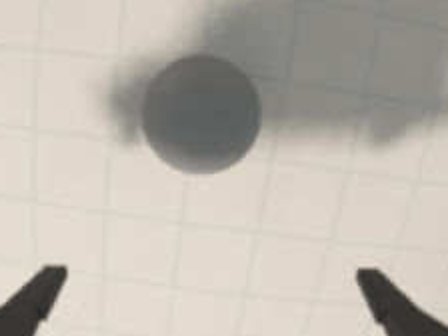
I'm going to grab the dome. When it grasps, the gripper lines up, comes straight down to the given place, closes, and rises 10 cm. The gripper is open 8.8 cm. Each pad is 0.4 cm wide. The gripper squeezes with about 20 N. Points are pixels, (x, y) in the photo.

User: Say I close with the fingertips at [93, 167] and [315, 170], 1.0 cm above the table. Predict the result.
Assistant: It slips out as the fingers close.
